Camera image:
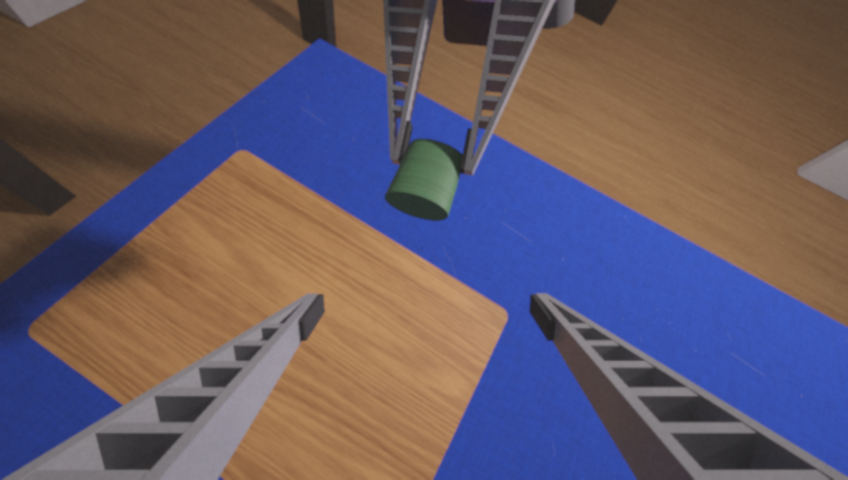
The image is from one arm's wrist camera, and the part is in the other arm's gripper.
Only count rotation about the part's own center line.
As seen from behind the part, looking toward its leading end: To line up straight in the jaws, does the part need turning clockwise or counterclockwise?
clockwise

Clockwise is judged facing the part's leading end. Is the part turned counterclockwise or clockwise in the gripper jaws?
clockwise

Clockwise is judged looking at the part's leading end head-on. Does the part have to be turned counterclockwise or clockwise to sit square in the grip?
counterclockwise
